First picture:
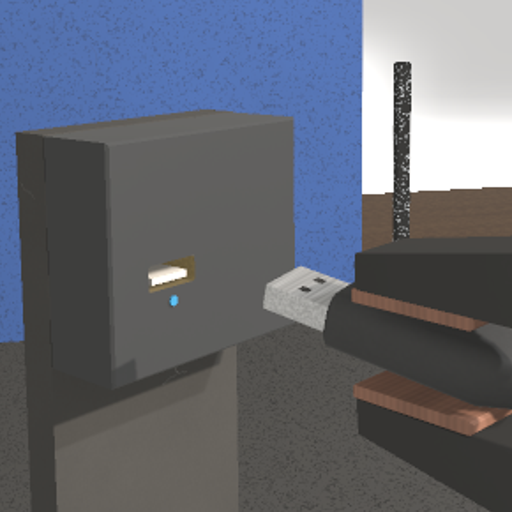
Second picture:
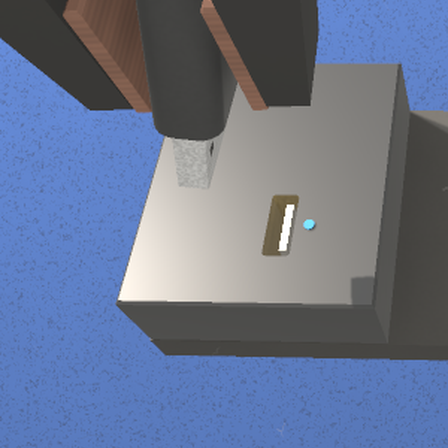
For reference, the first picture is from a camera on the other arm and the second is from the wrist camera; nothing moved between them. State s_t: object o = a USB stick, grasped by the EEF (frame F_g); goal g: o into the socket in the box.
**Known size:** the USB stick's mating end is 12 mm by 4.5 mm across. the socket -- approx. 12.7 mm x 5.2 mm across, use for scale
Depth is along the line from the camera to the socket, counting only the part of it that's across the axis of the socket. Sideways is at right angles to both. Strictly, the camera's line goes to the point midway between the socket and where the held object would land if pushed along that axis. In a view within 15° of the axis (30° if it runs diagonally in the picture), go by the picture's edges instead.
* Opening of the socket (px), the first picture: (172, 273)
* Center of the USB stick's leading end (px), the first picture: (281, 286)
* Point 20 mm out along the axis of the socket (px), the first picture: (249, 291)
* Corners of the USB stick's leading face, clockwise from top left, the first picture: (265, 283), (299, 264), (296, 288), (261, 308)
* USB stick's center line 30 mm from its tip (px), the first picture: (447, 348)
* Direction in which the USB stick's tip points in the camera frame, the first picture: [-0.81, -0.26, 0.52]
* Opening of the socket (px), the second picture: (280, 224)
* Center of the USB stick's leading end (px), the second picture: (202, 158)
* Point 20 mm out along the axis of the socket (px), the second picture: (253, 170)
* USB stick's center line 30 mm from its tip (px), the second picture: (188, 6)
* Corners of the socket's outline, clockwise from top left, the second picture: (272, 194), (299, 195), (289, 256), (261, 255)
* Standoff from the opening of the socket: 31 mm
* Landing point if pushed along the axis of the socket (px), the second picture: (254, 247)
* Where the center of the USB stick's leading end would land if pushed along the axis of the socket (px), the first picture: (154, 258)

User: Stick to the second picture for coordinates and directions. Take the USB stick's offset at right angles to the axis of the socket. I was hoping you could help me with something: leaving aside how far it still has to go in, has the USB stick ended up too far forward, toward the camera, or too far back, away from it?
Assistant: forward

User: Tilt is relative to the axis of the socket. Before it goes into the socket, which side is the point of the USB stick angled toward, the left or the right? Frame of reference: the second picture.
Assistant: It's angled toward the left.

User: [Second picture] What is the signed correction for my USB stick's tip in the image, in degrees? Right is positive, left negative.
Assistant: 16°

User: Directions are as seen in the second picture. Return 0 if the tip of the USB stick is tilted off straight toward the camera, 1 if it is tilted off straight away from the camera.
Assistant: 0

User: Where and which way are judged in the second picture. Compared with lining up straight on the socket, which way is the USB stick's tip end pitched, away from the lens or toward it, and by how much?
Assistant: Toward the lens, 2°

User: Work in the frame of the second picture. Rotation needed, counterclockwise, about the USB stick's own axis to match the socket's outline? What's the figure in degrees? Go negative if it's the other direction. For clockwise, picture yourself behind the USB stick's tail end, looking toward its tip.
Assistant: -2
